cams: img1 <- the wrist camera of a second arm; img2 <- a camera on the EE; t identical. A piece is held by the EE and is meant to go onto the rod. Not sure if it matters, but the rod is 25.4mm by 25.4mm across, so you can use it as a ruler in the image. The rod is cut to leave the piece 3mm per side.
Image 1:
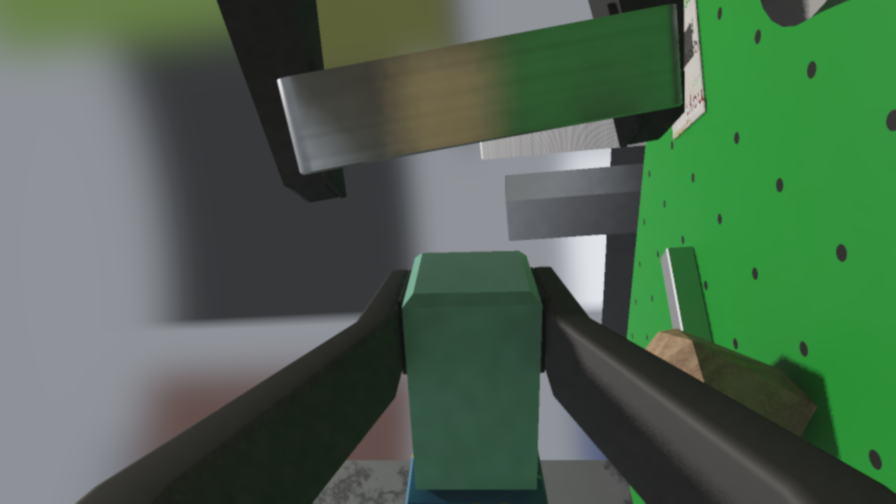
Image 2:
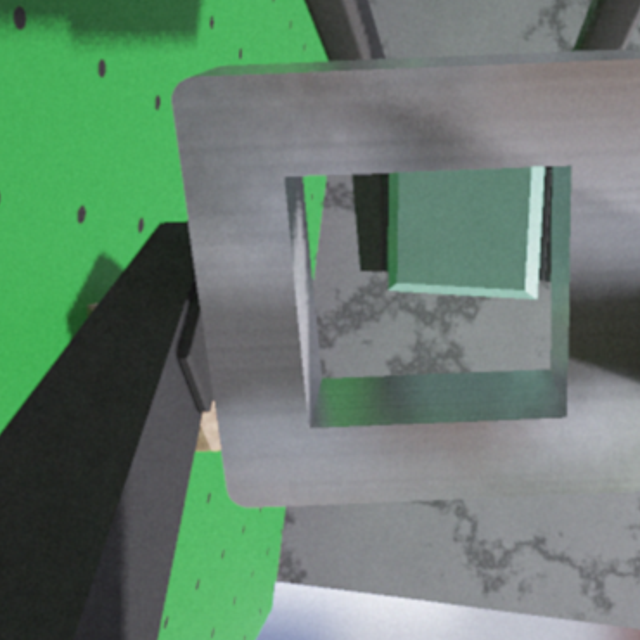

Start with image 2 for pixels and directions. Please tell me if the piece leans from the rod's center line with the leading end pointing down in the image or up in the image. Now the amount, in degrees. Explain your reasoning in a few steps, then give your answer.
Leading end at (431, 266)
10 mm back along its center line: (432, 295)
If it were straight, that would be at (421, 287)
The difference has a component of 7.8 px down in the image
At about 8.08 px/mm, that's 7.8 / 8.08 = 1.0 mm
Its back end leans asin(1.0 / 10) = 6° that way, so its leading end points up in the image
=> Up, 6°
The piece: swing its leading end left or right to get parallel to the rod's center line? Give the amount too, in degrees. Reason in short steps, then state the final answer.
Leading end at (431, 266)
10 mm back along its center line: (432, 295)
If it were straight, that would be at (421, 287)
The difference has a component of 11.7 px right
At about 8.34 px/mm, that's 11.7 / 8.34 = 1.4 mm
Its back end leans asin(1.4 / 10) = 8° that way, so its leading end points left
=> Right, 8°
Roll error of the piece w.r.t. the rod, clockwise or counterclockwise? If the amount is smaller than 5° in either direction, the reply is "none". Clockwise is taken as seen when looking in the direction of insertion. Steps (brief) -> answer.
Across its leading end, its midline runs from (227, 274) to (635, 258)
Matched to the rod, that would run from (226, 263) to (635, 268)
So it's rolled about 3° counterclockwise
=> none
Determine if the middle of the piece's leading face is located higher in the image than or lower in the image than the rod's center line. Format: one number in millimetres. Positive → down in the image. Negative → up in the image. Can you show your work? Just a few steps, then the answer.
Leading end at (431, 266), rod at (462, 223)
Gap along the axis ≈ 26.8 mm
Pushed straight on, it lands at (452, 226)
Its miss has a component of 2.4 px down in the image
Scale that way ≈ 5.95 px/mm
Offset = 2.4 / 5.95 = 0.4 mm
=> 0.4
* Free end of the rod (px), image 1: (470, 270)
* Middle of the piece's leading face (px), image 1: (477, 135)
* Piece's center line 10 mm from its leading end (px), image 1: (468, 80)
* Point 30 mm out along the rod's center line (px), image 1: (467, 118)
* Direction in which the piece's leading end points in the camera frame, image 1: [0.18, 0.95, 0.25]
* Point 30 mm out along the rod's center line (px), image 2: (442, 270)
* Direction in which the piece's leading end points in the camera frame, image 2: [-0.01, -0.31, 0.95]
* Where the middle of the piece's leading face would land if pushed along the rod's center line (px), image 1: (479, 269)
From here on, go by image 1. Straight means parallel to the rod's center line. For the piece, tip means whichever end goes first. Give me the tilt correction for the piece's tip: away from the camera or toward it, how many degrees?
Away from the camera, 5°
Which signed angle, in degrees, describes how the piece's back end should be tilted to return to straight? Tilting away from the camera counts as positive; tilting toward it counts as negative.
-5°
